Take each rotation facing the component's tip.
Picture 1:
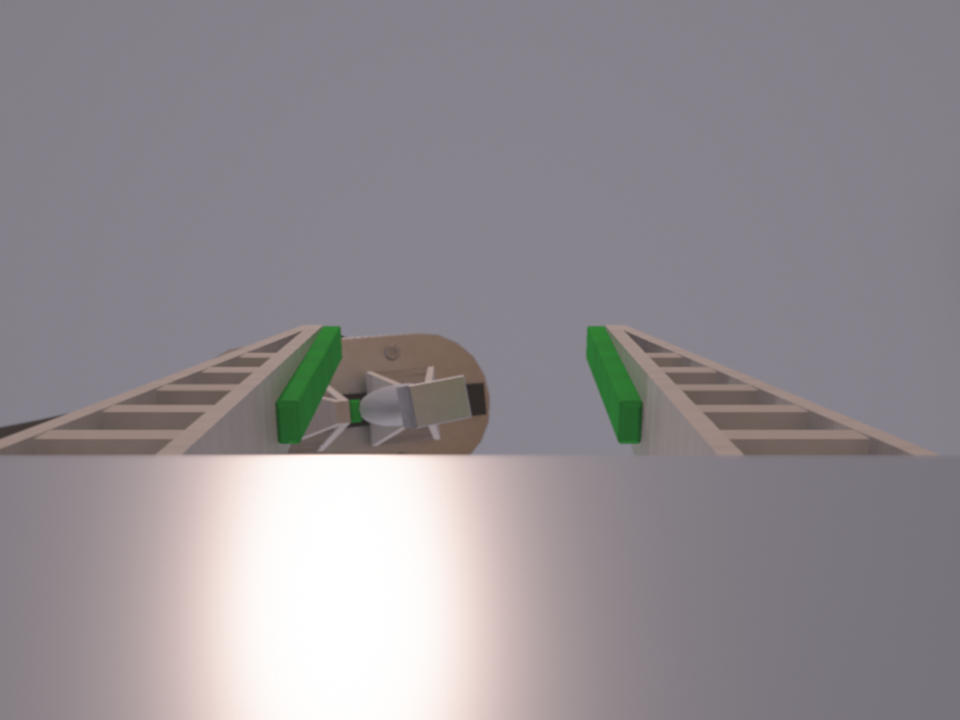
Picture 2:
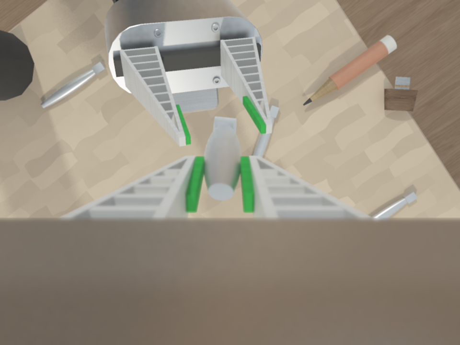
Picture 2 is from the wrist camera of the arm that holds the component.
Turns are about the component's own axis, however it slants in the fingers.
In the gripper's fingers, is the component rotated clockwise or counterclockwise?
Counterclockwise

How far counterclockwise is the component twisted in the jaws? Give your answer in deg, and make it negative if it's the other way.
6
